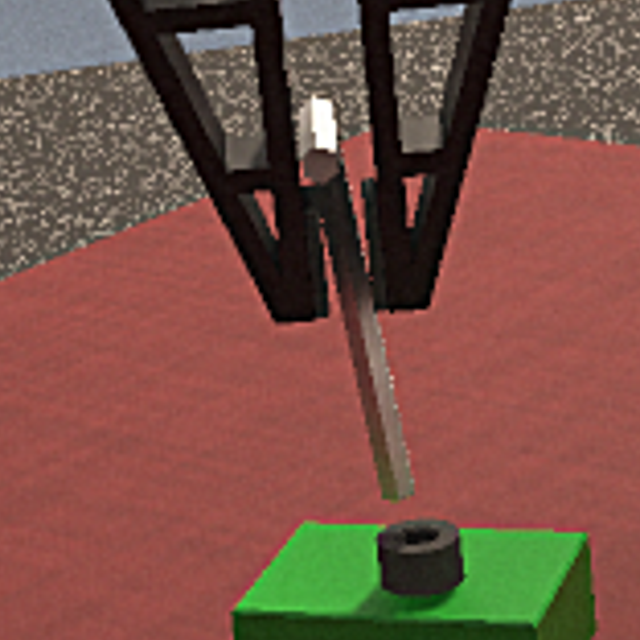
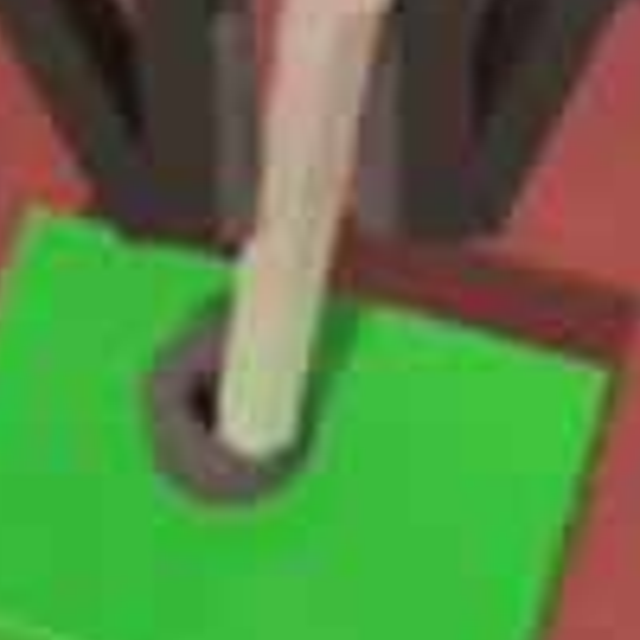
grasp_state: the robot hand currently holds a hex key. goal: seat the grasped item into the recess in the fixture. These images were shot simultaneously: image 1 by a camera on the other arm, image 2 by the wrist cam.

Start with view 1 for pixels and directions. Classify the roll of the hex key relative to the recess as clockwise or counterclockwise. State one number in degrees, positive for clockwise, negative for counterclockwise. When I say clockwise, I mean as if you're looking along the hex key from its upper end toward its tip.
-19
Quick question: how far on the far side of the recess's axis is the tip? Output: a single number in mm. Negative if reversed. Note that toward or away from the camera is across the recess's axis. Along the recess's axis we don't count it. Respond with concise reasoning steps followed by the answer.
View 1: tip at [399, 494], recess at [418, 535]
View 2: tip at [255, 422], recess at [226, 392]
Let g be the gap along the axis, d the offset away from view 1's camera, and s the offset to the right in view 1
s ≈ -1.8 mm
In view 1 it looks 4.9 mm out along the axis: 0.92 g + 0.38 d = 4.9
In view 2 it looks -1.8 mm out along the axis: 0.4 g - 0.91 d + 0.08 s = -1.8
Solving: g = 3.9 mm, d = 3.5 mm
Answer: 3.5
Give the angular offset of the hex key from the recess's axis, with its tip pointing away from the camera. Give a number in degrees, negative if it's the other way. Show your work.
If it were straight, the hex key would be seen about 68° from end-on
It's seen about 66° from end-on
Its upper end leans 68 - 66 = 2° towards the camera, so its tip points away from the camera
Answer: 2
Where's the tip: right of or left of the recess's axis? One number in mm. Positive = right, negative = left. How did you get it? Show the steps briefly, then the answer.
Tip at [399, 494], recess at [418, 535]
Gap along the axis ≈ 3.9 mm
Pushed straight in, it lands at [402, 525]
Its miss has a component of 14.9 px left
Scale that way ≈ 8.54 px/mm
Offset = 14.9 / 8.54 = 1.7 mm
Answer: -1.7
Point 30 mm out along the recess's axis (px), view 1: [393, 288]
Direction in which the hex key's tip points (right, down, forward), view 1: [0.21, 0.95, 0.24]
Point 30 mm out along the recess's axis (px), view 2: [201, 141]
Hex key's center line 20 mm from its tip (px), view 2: [286, 248]
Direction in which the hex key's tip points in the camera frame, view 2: [-0.08, 0.53, 0.84]
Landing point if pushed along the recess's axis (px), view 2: [257, 448]
